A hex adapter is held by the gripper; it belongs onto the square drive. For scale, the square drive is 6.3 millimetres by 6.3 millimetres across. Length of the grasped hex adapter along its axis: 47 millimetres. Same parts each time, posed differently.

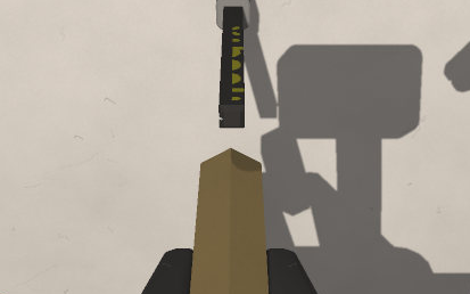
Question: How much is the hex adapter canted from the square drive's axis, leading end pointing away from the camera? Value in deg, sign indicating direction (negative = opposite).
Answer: 0
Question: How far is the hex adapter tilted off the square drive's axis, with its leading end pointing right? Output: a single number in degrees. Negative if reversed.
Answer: 0
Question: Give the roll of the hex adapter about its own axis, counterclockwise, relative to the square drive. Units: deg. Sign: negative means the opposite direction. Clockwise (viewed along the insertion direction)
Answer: 0
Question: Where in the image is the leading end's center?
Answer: [231, 177]
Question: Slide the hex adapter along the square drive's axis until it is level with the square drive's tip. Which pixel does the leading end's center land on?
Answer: [231, 119]

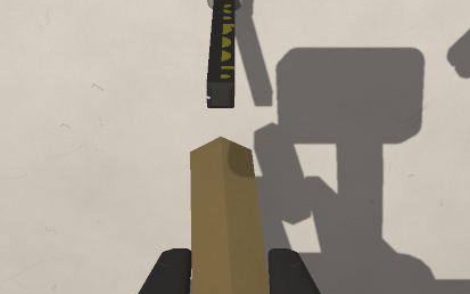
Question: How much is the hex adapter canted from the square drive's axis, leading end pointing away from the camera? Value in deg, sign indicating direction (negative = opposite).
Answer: -7
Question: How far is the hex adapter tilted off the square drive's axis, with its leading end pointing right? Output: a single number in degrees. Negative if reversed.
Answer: -4
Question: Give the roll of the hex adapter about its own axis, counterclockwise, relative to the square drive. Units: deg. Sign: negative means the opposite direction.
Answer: 0
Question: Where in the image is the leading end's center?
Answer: [221, 164]
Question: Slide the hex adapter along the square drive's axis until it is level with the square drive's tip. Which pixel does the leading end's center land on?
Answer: [222, 123]

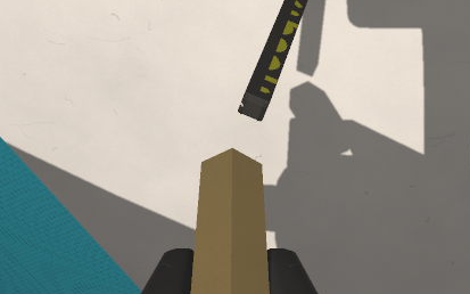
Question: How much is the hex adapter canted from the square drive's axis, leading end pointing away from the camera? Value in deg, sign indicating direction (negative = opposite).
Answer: 12
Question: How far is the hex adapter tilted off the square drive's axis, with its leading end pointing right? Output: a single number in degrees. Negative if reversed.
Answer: -10
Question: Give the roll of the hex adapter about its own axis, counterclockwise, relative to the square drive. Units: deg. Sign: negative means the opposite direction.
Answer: 16
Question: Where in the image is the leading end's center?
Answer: [231, 177]
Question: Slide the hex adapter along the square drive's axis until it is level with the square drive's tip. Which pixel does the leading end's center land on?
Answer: [256, 112]

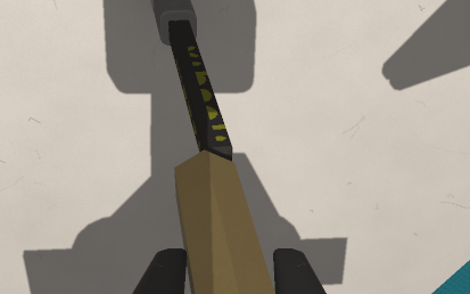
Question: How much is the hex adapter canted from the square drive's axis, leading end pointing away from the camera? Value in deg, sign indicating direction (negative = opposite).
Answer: 4
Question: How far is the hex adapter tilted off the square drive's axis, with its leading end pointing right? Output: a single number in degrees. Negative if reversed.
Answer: 1
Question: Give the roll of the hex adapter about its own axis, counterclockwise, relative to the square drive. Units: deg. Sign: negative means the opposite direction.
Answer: 2
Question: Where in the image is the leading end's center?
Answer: [204, 179]
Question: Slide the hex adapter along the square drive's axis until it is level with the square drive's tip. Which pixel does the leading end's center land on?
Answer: [199, 157]

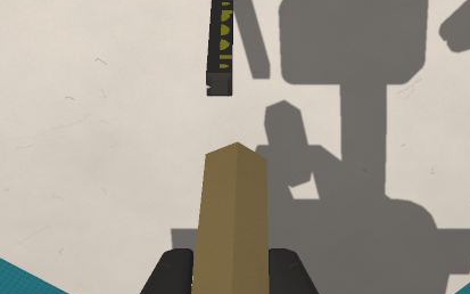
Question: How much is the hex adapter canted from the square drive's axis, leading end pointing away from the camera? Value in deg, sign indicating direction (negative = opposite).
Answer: 0
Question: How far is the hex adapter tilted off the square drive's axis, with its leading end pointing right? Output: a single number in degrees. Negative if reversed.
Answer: 1
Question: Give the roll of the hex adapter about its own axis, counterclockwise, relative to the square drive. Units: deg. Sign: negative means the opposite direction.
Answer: -5
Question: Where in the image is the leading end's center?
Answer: [234, 170]
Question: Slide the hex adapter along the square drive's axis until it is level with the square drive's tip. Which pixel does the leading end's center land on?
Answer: [235, 99]

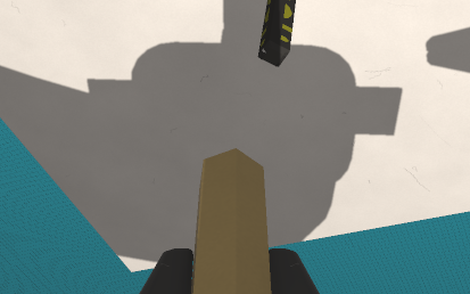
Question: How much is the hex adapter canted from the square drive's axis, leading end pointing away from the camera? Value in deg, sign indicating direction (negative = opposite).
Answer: 16
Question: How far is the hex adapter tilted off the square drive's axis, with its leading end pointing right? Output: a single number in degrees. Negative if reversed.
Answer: -5
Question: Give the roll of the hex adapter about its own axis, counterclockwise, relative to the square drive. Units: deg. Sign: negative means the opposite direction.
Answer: 20
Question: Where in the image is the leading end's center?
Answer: [231, 177]
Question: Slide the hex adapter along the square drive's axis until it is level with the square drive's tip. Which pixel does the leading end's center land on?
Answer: [254, 42]

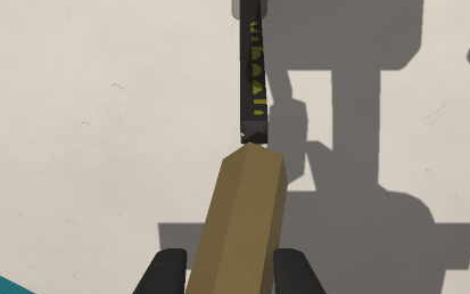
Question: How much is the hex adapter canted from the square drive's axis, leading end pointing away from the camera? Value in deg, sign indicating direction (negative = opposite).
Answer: 1
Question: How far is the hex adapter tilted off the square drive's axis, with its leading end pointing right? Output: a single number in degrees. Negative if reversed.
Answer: 8
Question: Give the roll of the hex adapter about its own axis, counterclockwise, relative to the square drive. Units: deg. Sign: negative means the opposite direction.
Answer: 11
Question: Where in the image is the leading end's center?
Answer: [255, 170]
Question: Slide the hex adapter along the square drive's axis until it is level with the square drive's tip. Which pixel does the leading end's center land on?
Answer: [254, 128]

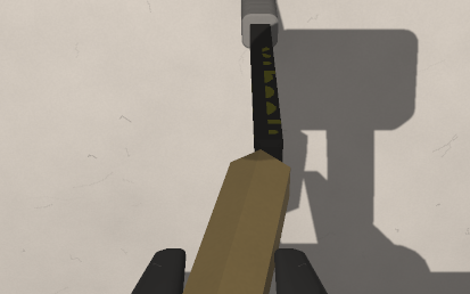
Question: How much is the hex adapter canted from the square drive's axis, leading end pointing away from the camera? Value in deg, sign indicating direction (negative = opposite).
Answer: 1
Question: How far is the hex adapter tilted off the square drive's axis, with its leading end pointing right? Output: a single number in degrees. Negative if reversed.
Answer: 10
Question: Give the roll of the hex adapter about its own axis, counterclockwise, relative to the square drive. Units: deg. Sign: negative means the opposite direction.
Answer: 0
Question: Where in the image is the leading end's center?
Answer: [260, 179]
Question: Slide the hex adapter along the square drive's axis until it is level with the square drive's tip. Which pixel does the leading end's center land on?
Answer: [258, 153]
